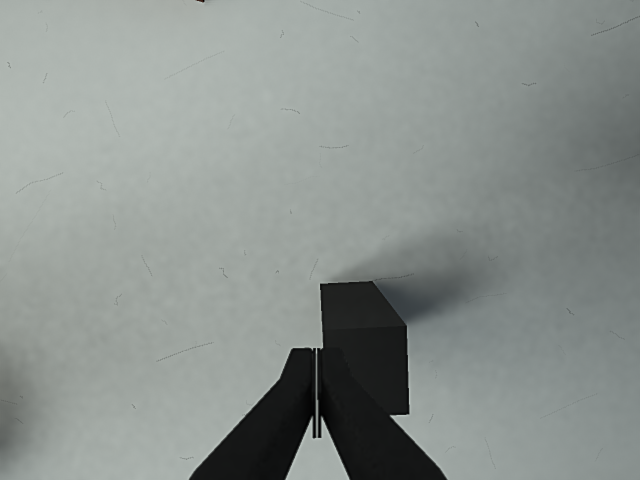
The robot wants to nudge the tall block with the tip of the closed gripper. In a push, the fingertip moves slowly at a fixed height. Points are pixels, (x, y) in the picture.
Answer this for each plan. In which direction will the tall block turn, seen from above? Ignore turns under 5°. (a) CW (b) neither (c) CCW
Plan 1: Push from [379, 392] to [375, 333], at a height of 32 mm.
c
